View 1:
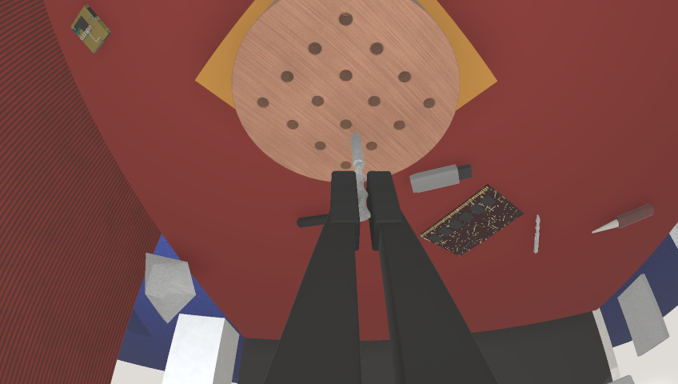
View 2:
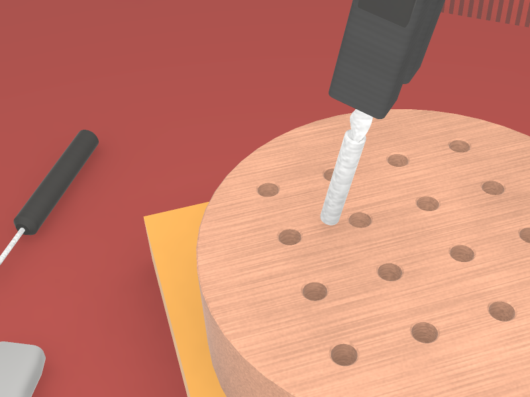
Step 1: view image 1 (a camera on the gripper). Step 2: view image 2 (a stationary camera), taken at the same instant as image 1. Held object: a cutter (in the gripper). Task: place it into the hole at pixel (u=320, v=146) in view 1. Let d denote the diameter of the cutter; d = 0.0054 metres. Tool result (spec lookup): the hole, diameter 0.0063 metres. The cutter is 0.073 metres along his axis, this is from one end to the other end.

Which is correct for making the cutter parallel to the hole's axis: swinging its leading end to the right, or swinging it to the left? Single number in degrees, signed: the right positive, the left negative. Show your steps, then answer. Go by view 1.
Leading end at [355, 137]
50 mm back along its center line: [360, 184]
If it were straight, that would be at [357, 203]
The difference has a component of 1.6 px to the right
At about 2.32 px/mm, that's 1.6 / 2.32 = 0.7 mm
Its back end leans asin(0.7 / 50) = 1° that way, so its leading end points to the left
=> 1

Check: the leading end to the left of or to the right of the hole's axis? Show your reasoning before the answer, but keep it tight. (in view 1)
Leading end at [355, 137], hole at [320, 146]
Gap along the axis ≈ 1.7 mm
Pushed straight in, it lands at [355, 135]
Its miss has a component of 34.8 px to the right
Scale that way ≈ 1.78 px/mm
Offset = 34.8 / 1.78 = 19.6 mm
=> right

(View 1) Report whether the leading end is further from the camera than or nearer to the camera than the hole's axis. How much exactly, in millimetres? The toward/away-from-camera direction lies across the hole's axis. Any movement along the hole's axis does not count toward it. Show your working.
View 1: leading end at [355, 137], hole at [320, 146]
View 2: leading end at [329, 218], hole at [334, 173]
Let g be the gap along the axis, d the offset away from view 1's camera, and s the offset to the right in view 1
s ≈ 19.6 mm
In view 1 it looks -7.1 mm out along the axis: 0.61 g + 0.79 d - 0.07 s = -7.1
In view 2 it looks -1.0 mm across the axis (right is positive): -0.9 d - 0.44 s = -1.0
Solving: g = 1.6 mm, d = -8.5 mm
=> nearer, 8.5 mm

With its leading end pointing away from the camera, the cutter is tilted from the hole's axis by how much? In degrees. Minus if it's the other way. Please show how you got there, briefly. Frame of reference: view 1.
If it were straight, the cutter would be seen about 36° from end-on
It's seen about 24° from end-on
Its back end leans 36 - 24 = 12° nearer to the camera, so its leading end points further from the camera
=> 12
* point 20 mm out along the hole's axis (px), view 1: [317, 169]
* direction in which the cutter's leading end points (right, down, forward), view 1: [0.00, -0.54, 0.84]
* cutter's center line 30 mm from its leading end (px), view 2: [353, 143]
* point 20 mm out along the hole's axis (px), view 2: [335, 119]
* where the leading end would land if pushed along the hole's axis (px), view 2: [329, 223]
